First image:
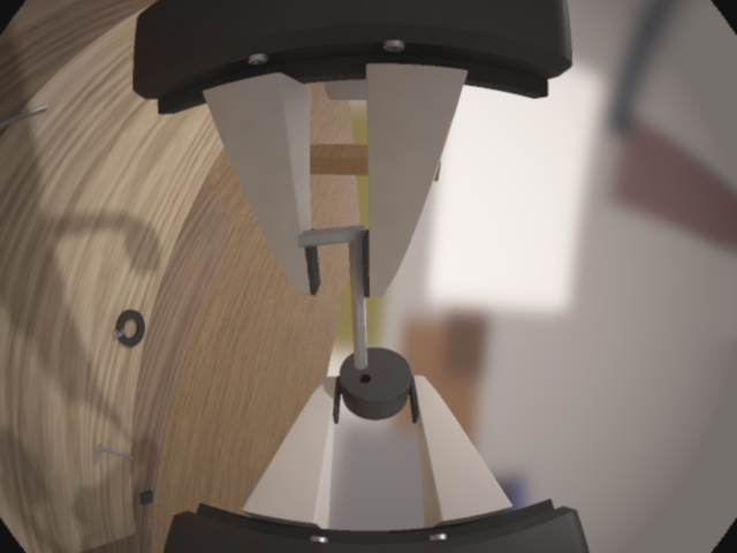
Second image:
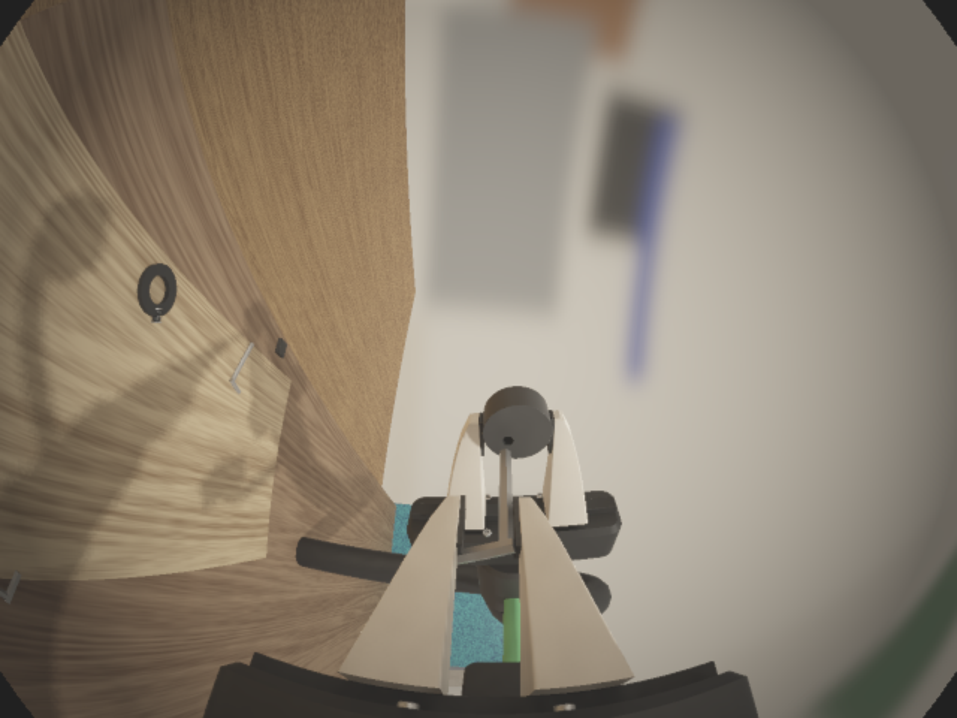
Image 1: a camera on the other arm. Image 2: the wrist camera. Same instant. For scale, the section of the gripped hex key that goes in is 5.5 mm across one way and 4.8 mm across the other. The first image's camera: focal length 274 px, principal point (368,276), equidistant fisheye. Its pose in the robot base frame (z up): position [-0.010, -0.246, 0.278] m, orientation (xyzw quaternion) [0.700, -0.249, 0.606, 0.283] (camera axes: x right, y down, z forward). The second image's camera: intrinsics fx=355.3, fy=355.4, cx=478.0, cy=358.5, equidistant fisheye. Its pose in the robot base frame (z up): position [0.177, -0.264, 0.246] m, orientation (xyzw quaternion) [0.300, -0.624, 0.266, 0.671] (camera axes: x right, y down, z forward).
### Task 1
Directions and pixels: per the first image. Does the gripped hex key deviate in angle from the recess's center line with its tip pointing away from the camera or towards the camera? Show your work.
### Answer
If it were straight, the gripped hex key would be seen about 42° from end-on
It's seen about 50° from end-on
Its back end leans 50 - 42 = 8° away from the camera, so its tip points towards the camera
=> towards

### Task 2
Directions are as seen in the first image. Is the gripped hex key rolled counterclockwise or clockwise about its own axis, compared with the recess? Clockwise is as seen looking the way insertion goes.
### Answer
counterclockwise

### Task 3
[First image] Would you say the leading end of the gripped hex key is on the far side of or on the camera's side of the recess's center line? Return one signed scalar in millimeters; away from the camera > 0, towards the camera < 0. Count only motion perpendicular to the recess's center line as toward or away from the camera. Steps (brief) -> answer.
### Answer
The first image: tip at (361,366), recess at (365,378)
The second image: tip at (505,453), recess at (507,441)
Let g be the gap along the axis, d the offset away from the first image's camera, and s the offset to the right in the first image
s ≈ -1.6 mm
In the first image it looks 5.4 mm out along the axis: 0.63 g + 0.77 d + 0.01 s = 5.4
In the second image it looks 5.4 mm out along the axis: 0.66 g - 0.75 d = 5.4
Solving: g = 8.4 mm, d = 0.2 mm
=> 0.2

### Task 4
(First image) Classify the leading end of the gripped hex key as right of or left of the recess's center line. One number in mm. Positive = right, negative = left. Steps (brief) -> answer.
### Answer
Tip at (361,366), recess at (365,378)
Gap along the axis ≈ 8.3 mm
Pushed straight in, it lands at (361,378)
Its miss has a component of 3.6 px left
Scale that way ≈ 2.29 px/mm
Offset = 3.6 / 2.29 = 1.6 mm
=> -1.6

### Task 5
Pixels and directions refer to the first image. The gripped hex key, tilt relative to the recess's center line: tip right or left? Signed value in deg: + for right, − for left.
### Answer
1
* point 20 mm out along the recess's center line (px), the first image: (364,346)
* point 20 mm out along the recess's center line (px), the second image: (509,471)
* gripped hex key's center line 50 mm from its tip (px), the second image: (506,535)
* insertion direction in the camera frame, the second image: [0.03, -0.47, 0.88]
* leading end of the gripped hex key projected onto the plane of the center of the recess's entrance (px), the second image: (504,441)

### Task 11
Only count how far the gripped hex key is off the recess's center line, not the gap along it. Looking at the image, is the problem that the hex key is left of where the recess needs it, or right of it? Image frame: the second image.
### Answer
It's left of it.

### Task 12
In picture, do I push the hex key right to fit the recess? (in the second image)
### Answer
Yes
